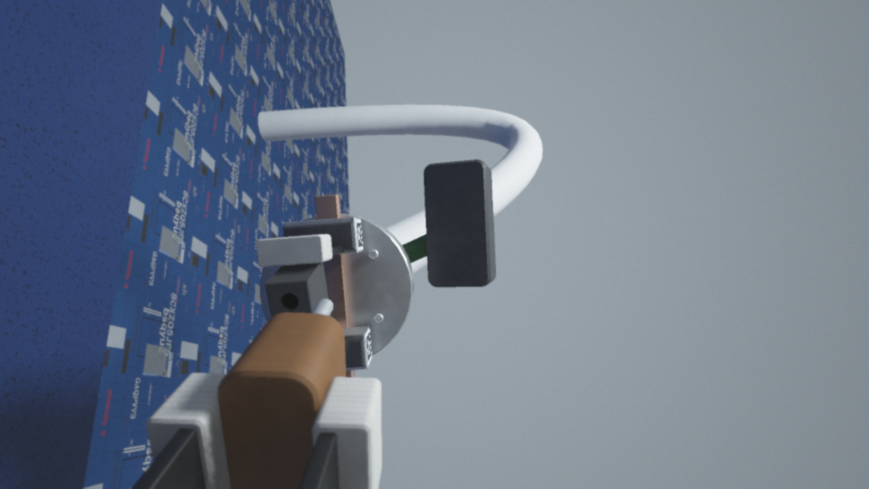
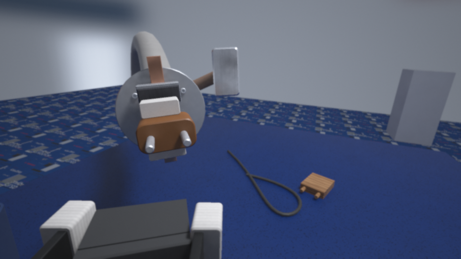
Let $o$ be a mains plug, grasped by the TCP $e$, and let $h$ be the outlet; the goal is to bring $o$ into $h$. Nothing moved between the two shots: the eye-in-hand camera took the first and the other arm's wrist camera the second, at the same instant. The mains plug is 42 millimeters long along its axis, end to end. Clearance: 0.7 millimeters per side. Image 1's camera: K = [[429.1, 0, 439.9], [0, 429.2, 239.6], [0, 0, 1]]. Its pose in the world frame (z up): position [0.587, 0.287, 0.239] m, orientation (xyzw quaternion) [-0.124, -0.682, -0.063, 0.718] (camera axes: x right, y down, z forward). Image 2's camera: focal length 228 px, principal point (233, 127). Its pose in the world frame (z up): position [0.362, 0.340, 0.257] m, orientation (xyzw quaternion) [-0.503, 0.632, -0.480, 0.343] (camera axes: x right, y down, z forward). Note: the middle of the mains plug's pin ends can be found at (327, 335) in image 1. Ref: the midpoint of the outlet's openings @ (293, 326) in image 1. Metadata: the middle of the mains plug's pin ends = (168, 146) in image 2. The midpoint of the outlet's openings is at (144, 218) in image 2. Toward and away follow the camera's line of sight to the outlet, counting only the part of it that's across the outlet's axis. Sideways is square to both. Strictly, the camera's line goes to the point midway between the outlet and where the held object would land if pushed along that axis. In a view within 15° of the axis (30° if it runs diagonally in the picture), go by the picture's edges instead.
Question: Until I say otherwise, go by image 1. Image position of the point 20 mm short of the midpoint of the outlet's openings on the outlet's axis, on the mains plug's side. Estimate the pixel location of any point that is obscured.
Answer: (275, 355)
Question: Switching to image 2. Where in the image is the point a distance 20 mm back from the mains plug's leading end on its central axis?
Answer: (167, 135)
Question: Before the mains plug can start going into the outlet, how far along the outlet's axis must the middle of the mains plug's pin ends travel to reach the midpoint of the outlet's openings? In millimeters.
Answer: 30 mm
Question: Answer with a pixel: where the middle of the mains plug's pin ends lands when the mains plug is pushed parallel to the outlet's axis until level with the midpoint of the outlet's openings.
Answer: (168, 174)
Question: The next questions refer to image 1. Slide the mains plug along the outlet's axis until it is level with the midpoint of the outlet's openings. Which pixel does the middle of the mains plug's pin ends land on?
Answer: (344, 295)
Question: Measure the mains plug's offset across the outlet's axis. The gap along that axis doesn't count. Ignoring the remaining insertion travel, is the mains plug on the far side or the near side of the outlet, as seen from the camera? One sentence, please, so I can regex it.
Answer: It is on the near side.
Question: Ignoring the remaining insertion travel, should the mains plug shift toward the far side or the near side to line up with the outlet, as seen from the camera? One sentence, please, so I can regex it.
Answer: It should shift toward the far side.
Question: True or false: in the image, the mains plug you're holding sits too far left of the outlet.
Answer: False
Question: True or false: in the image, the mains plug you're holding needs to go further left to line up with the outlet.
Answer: True
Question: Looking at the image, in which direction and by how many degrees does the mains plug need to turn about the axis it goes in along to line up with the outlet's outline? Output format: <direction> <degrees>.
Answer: counterclockwise 6
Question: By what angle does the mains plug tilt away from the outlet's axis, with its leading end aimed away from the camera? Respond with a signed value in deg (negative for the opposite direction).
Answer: -4
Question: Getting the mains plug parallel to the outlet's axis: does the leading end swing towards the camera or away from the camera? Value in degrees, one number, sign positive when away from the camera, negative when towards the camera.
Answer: 4
